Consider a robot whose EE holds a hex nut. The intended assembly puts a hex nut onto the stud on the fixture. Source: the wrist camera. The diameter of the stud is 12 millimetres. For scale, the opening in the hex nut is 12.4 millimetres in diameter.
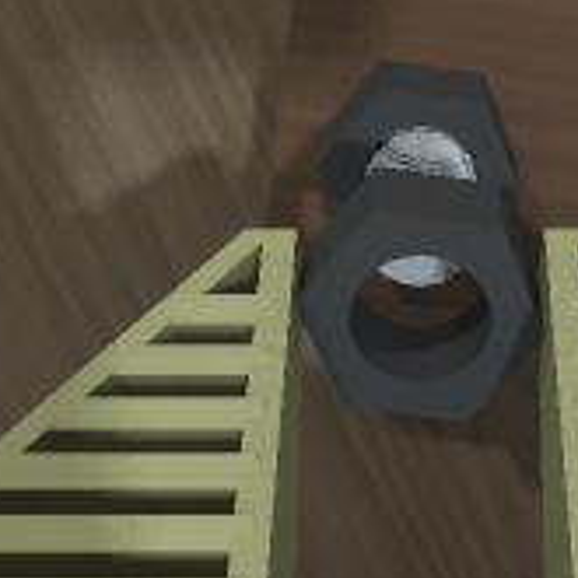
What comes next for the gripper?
It's lined up and straight, so guide it straight on.
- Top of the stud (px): [420, 235]
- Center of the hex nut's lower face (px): [420, 268]
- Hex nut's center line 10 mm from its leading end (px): [420, 319]
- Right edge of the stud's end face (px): [479, 235]
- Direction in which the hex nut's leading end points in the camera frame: [0.00, -0.48, 0.88]
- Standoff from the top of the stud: 7.8 mm
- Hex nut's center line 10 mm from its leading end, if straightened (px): [420, 319]
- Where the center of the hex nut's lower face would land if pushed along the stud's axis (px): [420, 233]
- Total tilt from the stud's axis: 0°
